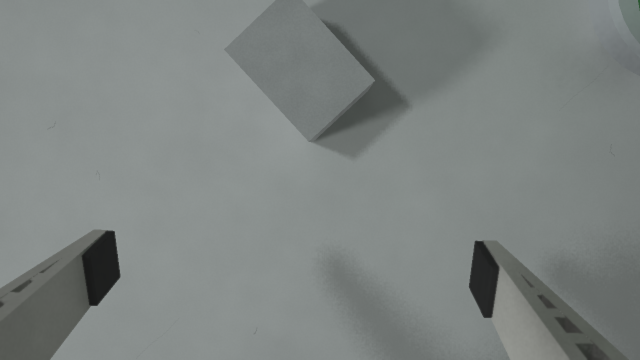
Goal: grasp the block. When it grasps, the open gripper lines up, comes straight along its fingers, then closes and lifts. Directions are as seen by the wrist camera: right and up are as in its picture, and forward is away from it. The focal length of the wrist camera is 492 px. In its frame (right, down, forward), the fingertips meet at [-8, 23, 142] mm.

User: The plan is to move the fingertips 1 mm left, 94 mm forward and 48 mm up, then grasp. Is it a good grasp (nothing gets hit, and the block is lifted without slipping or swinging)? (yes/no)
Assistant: no

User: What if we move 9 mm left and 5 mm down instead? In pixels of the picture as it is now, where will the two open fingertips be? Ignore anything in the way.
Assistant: [88, 270] and [440, 280]

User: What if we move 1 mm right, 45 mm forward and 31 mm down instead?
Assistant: [168, 317] and [436, 326]

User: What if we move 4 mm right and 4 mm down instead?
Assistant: [131, 268] and [484, 278]

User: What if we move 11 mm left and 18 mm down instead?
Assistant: [79, 315] and [431, 326]
